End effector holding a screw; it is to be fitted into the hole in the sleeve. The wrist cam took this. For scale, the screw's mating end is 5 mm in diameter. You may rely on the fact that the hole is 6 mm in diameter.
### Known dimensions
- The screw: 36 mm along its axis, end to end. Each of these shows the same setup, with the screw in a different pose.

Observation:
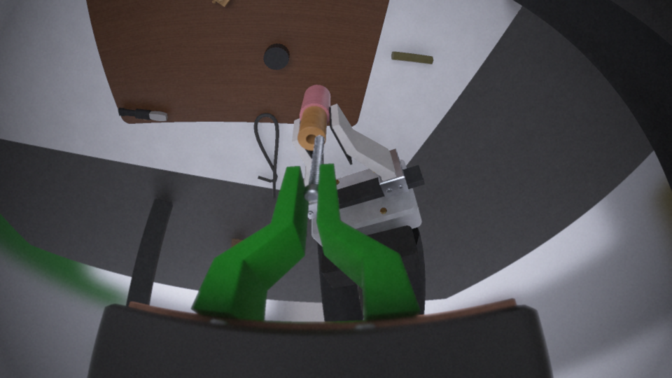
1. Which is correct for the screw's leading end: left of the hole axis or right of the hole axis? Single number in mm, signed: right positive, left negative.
4.1

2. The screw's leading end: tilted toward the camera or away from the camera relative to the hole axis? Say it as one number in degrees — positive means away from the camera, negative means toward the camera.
-7

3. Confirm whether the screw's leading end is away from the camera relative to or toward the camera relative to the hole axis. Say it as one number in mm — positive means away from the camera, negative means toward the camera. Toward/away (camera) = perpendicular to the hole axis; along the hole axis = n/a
-3.6
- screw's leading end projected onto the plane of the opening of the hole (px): (320, 134)
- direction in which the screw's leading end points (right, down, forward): [0.04, -0.77, 0.63]
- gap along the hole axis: 4.1 mm

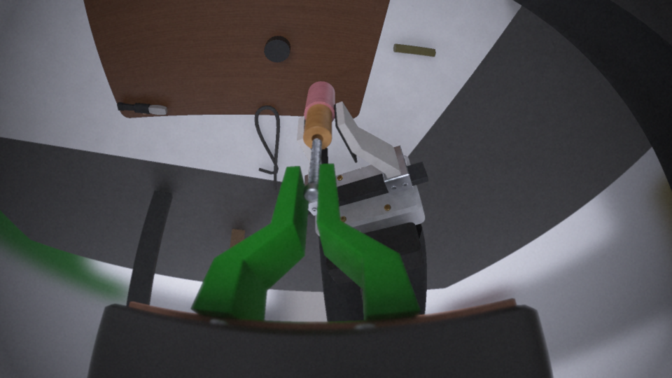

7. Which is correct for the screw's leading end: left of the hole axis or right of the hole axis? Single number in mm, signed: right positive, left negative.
0.0

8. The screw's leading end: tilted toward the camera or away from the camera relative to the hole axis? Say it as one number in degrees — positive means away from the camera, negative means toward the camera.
0

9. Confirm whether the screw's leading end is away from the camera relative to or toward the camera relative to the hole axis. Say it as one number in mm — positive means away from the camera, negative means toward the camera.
0.0
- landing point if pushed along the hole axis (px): (317, 138)
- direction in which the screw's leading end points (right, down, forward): [0.00, -0.72, 0.69]
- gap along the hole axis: 2.9 mm

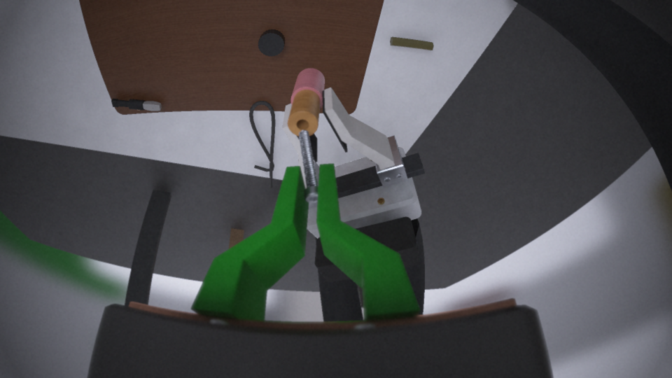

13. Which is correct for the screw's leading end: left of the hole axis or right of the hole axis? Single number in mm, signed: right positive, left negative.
1.1

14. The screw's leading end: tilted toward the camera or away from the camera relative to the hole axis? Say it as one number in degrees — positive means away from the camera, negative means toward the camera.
-11

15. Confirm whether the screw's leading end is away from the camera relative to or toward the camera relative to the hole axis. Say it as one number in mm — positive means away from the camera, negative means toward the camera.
4.1
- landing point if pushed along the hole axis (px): (303, 132)
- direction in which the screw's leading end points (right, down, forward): [-0.18, -0.85, 0.50]
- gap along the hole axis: 1.0 mm

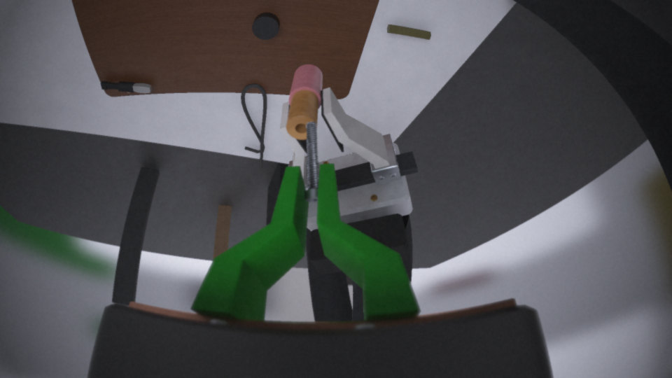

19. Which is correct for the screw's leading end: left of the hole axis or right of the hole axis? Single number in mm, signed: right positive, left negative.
4.5

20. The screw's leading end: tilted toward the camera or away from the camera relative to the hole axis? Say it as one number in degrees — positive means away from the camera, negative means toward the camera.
-20

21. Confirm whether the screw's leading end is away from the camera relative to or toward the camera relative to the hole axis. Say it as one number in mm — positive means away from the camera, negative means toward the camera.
-3.9
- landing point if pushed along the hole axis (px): (311, 122)
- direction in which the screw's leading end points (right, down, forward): [-0.06, -0.95, 0.31]
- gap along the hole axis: 0.9 mm

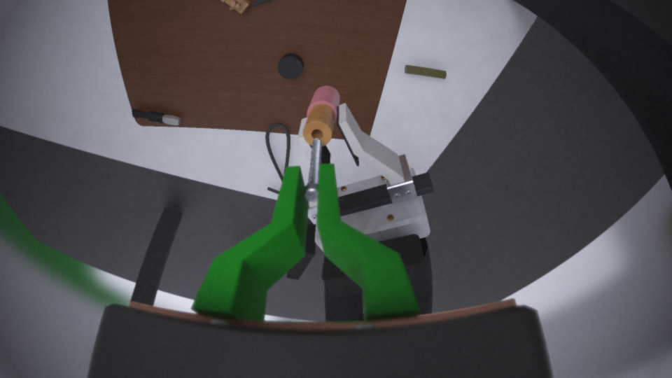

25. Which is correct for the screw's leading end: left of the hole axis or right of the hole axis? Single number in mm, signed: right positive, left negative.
0.9

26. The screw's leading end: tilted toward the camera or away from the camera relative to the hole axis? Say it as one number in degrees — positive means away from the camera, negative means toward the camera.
-6

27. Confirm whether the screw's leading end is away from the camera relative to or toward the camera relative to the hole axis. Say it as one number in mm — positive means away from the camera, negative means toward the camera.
3.0
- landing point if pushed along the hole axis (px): (317, 140)
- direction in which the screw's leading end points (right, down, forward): [0.00, -0.72, 0.69]
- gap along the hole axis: 2.4 mm

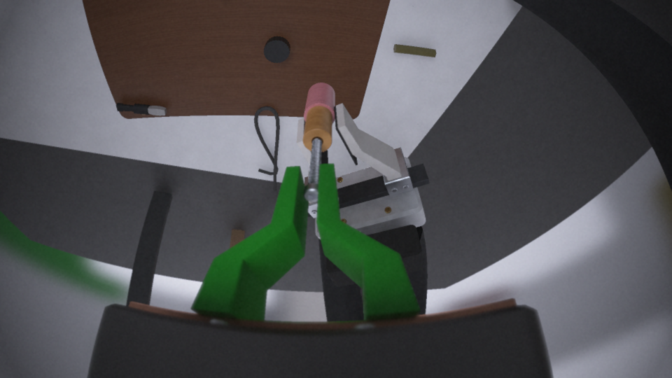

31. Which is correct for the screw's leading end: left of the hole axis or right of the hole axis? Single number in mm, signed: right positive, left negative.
-0.1

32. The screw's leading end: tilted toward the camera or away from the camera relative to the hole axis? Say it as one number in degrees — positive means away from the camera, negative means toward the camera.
0

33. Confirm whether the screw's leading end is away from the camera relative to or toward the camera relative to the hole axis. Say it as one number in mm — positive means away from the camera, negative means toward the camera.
0.1
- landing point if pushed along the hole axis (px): (317, 141)
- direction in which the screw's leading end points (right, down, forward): [0.00, -0.72, 0.69]
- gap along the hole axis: 0.6 mm

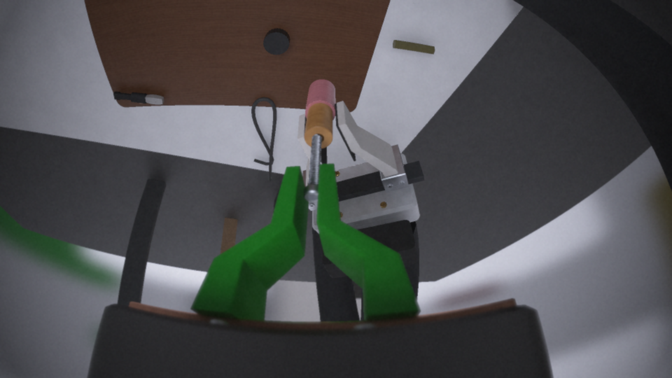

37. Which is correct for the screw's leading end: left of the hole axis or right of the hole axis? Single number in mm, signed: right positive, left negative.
-0.8

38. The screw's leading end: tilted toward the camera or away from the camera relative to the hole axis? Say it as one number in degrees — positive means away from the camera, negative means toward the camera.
-3

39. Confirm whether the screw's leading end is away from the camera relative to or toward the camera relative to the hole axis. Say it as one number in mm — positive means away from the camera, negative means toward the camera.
-4.1
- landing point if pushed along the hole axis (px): (317, 131)
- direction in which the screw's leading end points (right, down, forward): [0.00, -0.78, 0.62]
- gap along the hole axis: 5.1 mm

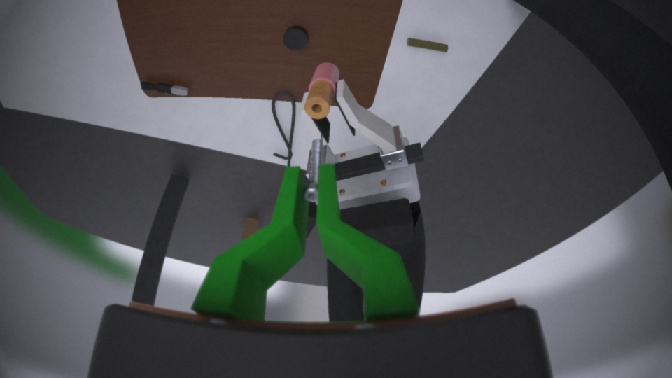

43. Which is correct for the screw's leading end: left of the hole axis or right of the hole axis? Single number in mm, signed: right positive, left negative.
4.7

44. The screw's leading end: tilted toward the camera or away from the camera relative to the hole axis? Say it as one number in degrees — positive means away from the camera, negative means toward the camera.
2

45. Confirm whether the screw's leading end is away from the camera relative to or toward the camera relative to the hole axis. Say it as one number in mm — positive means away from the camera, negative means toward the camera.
2.8
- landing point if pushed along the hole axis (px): (323, 114)
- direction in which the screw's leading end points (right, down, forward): [0.00, -0.72, 0.69]
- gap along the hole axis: 27.1 mm
